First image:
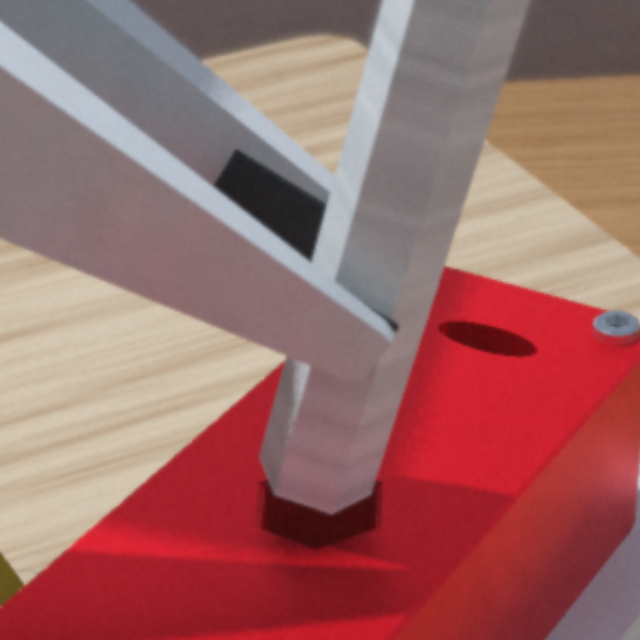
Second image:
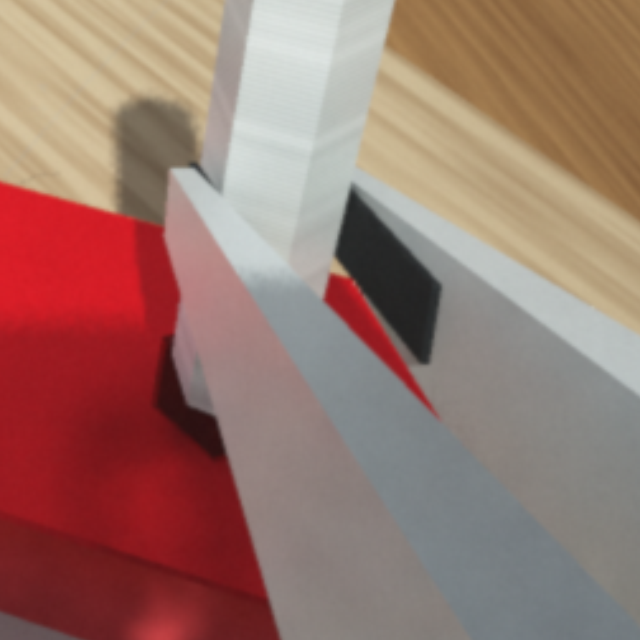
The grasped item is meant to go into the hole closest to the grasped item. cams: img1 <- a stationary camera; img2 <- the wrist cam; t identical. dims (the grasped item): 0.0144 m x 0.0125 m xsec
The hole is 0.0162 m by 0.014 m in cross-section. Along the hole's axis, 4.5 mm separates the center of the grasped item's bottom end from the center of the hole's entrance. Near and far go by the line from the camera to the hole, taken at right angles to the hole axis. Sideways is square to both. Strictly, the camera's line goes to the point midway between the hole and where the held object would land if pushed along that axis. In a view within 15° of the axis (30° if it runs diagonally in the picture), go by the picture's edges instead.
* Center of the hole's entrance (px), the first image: (319, 504)
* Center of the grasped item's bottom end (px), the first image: (314, 475)
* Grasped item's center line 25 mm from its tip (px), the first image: (364, 306)
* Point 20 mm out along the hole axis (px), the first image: (313, 369)
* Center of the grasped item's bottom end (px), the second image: (234, 376)
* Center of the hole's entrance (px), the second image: (222, 389)
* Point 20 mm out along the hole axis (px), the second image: (267, 308)
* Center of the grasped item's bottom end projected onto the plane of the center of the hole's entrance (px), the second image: (224, 392)
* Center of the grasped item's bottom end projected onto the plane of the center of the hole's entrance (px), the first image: (315, 504)
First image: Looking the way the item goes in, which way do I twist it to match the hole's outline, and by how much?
Clockwise, 19°
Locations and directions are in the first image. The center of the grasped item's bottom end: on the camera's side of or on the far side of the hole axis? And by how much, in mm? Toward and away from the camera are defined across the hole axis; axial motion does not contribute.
0.1 mm to the camera's side
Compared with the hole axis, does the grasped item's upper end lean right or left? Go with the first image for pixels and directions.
Right
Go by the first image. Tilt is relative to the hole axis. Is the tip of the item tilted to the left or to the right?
The tip is tilted to the left.
